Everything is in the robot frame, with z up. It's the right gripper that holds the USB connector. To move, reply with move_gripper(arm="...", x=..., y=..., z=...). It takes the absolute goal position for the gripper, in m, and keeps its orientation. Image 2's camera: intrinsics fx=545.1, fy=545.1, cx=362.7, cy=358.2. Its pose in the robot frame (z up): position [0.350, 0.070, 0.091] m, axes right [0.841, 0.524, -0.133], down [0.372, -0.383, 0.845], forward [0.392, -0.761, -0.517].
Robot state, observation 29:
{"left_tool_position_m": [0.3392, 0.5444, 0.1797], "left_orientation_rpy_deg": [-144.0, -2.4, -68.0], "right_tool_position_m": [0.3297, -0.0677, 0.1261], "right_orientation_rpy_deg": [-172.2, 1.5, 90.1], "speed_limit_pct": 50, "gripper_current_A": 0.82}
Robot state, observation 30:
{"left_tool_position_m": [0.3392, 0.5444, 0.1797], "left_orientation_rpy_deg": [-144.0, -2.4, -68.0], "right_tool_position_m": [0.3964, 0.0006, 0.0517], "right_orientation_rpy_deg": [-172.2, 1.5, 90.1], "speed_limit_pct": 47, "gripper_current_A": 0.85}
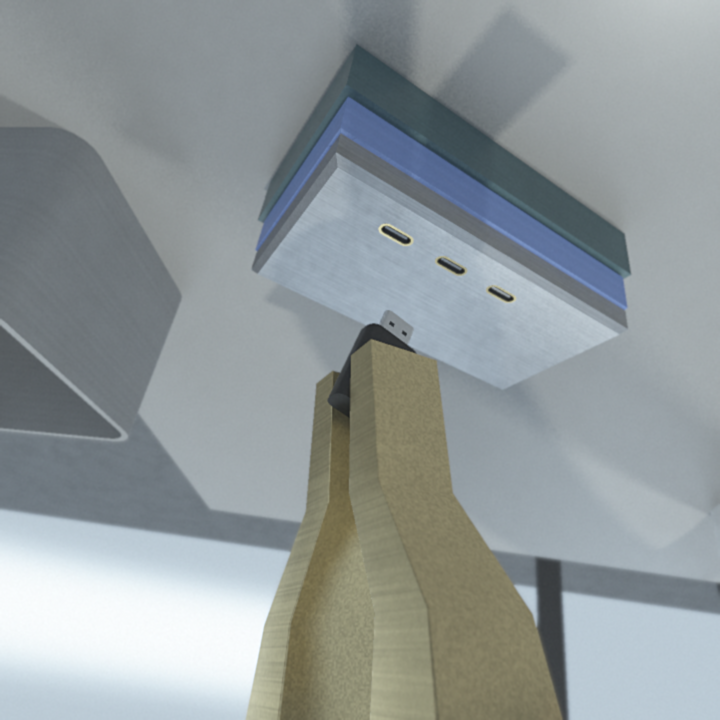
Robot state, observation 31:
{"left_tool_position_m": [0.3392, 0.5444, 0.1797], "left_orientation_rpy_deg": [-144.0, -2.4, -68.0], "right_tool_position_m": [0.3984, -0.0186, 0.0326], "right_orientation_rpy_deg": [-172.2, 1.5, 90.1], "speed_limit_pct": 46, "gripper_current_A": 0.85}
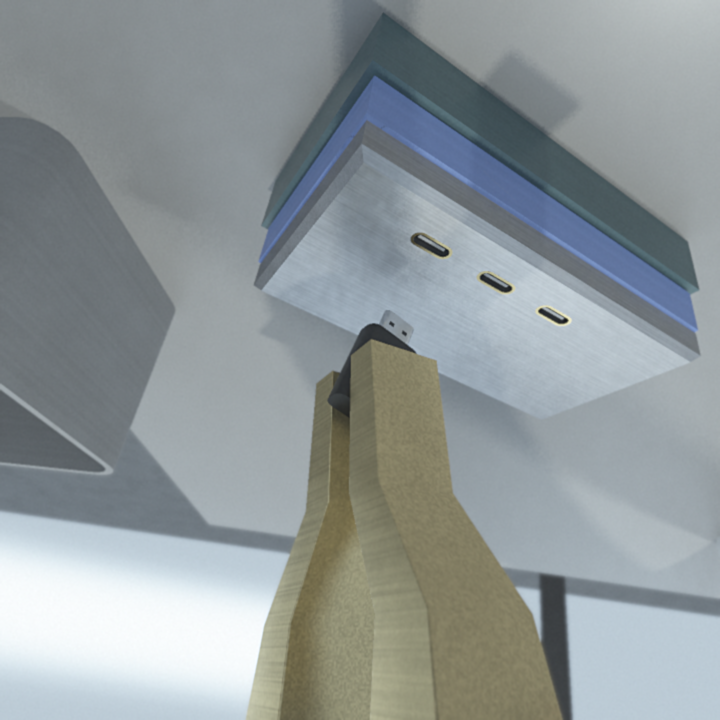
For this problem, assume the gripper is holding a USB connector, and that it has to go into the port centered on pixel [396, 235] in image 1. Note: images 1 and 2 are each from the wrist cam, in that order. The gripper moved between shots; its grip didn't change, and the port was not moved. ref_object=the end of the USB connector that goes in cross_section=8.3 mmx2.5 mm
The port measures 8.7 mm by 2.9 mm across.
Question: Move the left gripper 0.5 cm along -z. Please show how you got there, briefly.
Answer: Now at [0.3392, 0.5444, 0.1797]
Move by [0.0000, 0.0000, -0.0050]
x: 0.3392 + 0.0000 = 0.3392
y: 0.5444 + 0.0000 = 0.5444
z: 0.1797 - 0.0050 = 0.1747
Answer: move_gripper(arm="left", x=0.3392, y=0.5444, z=0.1747)
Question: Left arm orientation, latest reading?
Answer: [-144.0, -2.4, -68.0]
